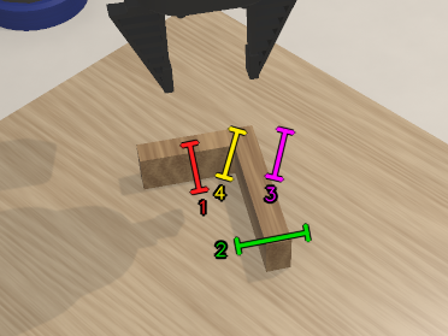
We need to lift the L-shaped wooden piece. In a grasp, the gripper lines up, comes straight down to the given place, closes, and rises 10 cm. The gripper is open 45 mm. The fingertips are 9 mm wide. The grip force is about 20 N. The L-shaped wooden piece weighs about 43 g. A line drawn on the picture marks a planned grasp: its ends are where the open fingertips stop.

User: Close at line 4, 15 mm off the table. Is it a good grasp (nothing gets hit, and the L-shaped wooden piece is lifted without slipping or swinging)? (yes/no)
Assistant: yes
